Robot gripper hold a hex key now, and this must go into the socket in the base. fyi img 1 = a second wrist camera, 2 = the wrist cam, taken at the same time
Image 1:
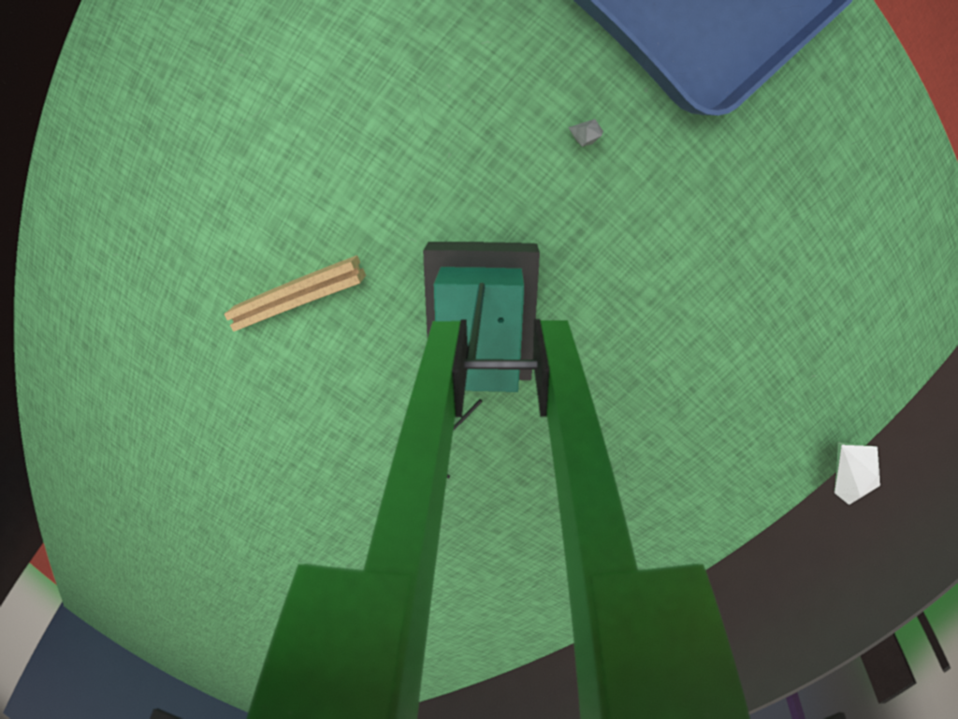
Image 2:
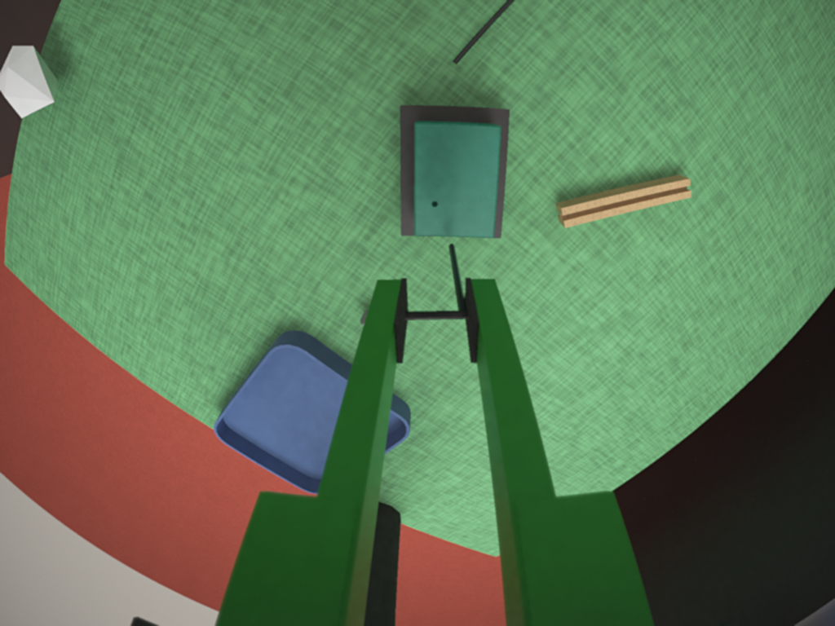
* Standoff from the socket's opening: 6.8 mm
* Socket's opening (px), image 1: (500,320)
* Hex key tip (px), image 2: (451,246)
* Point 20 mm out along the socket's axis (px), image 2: (435,214)
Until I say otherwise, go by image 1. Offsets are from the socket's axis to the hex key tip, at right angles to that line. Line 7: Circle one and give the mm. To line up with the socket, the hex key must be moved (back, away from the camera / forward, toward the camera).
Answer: Back, away from the camera, 19.3 mm
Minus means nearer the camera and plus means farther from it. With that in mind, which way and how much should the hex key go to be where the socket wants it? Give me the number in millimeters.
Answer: +19.3 mm
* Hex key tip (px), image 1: (481,285)
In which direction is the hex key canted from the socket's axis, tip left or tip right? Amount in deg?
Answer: Right, 1 degree
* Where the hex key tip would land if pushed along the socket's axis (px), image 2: (451,241)
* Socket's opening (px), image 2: (434,204)
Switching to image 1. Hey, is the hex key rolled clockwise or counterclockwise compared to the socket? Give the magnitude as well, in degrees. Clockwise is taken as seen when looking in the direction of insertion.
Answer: Can't tell exactly from this view: probably between 26 degrees clockwise and 13 degrees counterclockwise. I'd look again from closer, or from another side.
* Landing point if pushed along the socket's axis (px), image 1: (482,280)
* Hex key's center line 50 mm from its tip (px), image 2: (459,291)
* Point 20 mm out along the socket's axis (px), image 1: (500,339)
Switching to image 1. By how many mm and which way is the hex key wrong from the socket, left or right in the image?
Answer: 9.3 mm left
